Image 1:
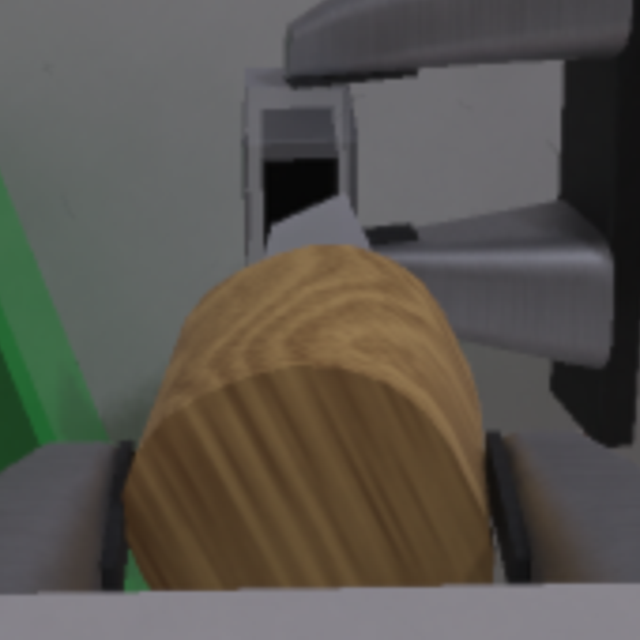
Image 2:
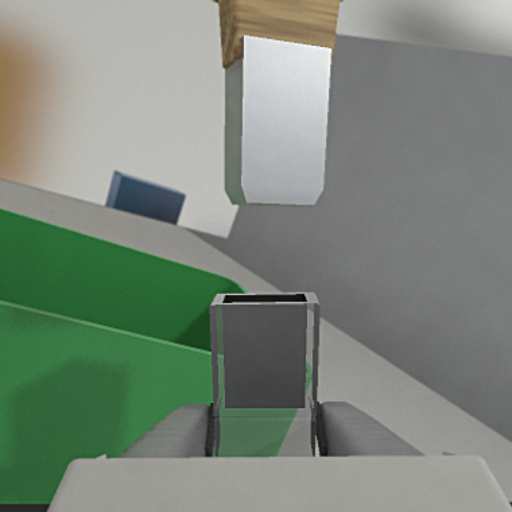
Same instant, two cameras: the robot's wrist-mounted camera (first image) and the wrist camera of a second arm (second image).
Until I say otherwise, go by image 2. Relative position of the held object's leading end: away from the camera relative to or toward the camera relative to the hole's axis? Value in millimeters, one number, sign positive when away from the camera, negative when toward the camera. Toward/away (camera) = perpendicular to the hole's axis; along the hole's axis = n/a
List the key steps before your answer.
Image 2: tip at (272, 205), hole at (264, 298)
Image 1: tip at (341, 267), hole at (301, 226)
Let g be the gap along the axis, d the offset away from image 2's camera, and s the offset to the right in image 2
s ≈ 1.6 mm
In image 2 it looks 17.4 mm out along the axis: 0.99 g + 0.17 d = 17.4
In image 1 it looks 4.2 mm across the axis (right is positive): -1.0 d + 0.04 s = 4.2
Solving: g = 18.3 mm, d = -4.1 mm
Answer: -4.1
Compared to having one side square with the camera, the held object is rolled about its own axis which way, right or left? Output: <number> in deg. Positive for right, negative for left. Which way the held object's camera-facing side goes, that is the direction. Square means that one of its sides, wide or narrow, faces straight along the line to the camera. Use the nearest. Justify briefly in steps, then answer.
Across its tip, its midline runs from (239, 203) to (304, 206)
Square to the camera, that would run from (236, 204) to (309, 205)
So it's rolled about 25° right
Answer: 25
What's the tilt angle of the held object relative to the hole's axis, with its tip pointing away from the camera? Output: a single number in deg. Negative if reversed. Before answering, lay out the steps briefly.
If it were straight, the held object would be seen about 89° from end-on
It's seen about 94° from end-on
Its rear end leans 94 - 89 = 5° away from the camera, so its tip points toward the camera
Answer: -5
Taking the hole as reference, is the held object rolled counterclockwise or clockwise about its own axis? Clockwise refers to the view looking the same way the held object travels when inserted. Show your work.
Across its tip, its midline runs from (239, 203) to (304, 206)
Matched to the hole, that would run from (236, 204) to (309, 205)
So it's rolled about 25° counterclockwise
Answer: counterclockwise
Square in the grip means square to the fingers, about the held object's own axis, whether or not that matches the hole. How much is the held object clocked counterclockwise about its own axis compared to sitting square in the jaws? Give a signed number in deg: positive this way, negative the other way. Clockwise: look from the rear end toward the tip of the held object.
25
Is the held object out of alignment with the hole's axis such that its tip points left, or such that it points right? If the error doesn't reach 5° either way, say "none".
none
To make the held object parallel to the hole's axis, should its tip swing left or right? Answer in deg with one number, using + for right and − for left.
2
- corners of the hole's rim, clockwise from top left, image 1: (261, 160), (339, 157), (339, 290), (265, 292)
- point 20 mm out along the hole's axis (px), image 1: (305, 286)
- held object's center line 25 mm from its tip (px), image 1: (330, 351)
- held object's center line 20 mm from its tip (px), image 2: (276, 87)
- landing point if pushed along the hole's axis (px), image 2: (272, 301)
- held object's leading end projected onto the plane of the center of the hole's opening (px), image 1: (334, 213)
